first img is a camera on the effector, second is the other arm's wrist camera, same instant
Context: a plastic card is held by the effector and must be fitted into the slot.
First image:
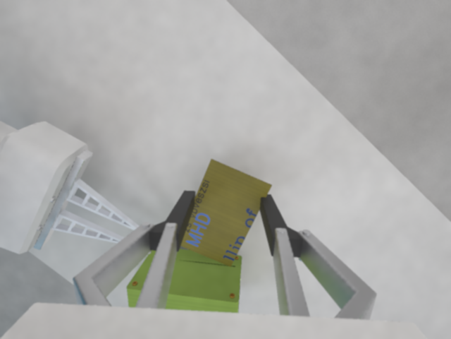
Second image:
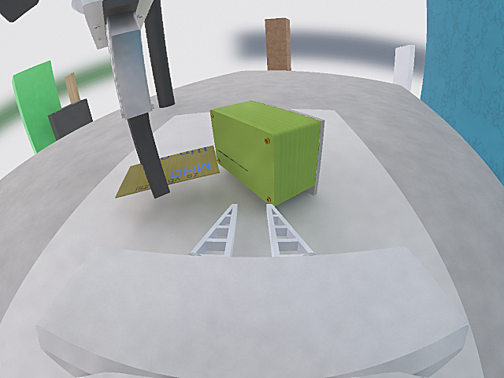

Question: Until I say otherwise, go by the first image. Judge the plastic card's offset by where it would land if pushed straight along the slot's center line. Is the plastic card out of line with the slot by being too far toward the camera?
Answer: Yes
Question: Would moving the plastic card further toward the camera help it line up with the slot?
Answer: No
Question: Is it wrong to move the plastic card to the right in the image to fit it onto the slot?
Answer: No
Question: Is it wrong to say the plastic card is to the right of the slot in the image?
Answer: Yes
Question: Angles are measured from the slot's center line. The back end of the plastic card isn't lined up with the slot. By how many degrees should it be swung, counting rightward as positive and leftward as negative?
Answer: -20.6°
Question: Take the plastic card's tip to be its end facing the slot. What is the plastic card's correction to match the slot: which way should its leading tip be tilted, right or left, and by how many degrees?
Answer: Right, 20.6 degrees
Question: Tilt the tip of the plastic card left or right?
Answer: Right
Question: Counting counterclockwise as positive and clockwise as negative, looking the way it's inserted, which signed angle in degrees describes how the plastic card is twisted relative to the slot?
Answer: 1.6°
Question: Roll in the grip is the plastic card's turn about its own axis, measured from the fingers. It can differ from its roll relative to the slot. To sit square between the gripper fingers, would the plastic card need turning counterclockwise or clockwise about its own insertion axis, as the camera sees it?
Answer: Counterclockwise
